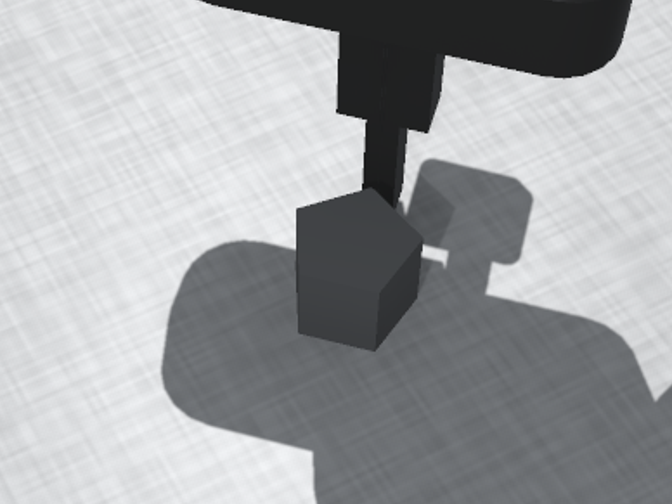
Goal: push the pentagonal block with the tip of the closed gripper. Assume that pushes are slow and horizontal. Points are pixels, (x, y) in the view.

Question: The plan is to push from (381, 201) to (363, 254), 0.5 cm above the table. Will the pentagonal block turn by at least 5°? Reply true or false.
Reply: false
